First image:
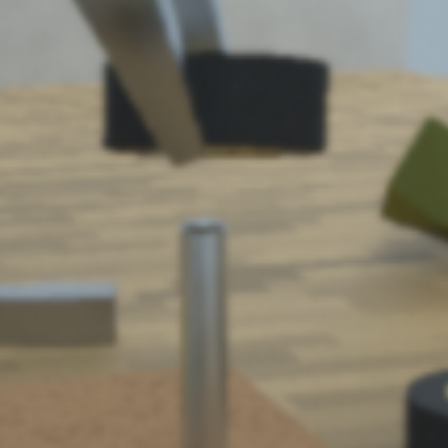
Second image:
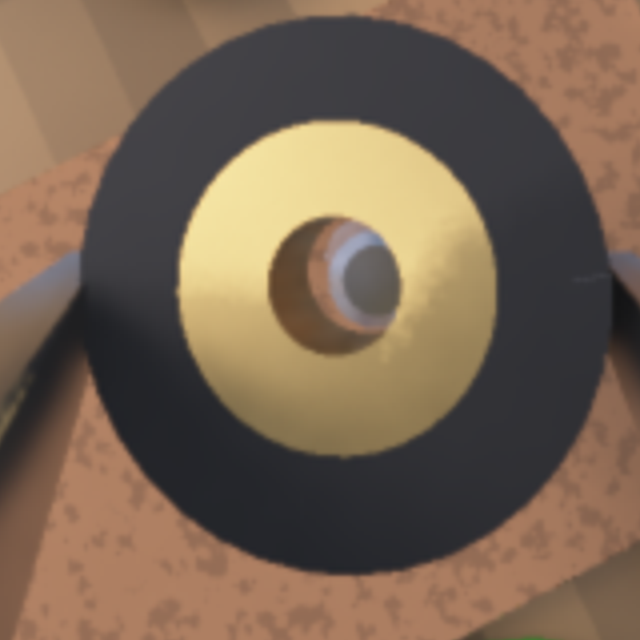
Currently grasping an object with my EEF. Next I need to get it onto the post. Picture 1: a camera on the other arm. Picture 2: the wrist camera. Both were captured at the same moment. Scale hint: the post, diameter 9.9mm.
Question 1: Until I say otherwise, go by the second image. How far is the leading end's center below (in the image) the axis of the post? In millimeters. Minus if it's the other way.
-2

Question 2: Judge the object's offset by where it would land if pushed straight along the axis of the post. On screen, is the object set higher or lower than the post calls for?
higher

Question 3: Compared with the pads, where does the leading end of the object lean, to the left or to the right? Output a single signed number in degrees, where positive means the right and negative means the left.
11

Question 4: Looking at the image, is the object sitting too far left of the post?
Yes

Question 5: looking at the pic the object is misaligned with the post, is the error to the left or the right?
to the left

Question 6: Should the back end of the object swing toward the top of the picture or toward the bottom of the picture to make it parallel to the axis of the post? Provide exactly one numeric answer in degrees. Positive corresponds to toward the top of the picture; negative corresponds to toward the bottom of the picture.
0

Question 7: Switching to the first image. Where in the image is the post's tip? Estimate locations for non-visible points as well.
[203, 221]

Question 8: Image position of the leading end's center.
[213, 152]

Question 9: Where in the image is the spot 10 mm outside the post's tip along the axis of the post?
[203, 170]

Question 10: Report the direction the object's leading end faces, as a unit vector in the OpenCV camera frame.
[-0.02, 0.99, 0.11]

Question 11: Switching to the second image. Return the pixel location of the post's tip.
[377, 280]

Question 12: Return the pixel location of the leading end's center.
[365, 271]

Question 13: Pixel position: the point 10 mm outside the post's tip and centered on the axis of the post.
[381, 287]

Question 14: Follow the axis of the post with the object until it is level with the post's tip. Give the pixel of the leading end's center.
[361, 263]

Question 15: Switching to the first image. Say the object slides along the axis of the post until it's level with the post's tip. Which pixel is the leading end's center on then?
[213, 220]

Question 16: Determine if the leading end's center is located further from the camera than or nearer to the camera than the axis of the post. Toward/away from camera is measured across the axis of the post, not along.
further

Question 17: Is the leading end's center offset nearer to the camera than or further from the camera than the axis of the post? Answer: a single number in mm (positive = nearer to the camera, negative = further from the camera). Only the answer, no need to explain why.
-1
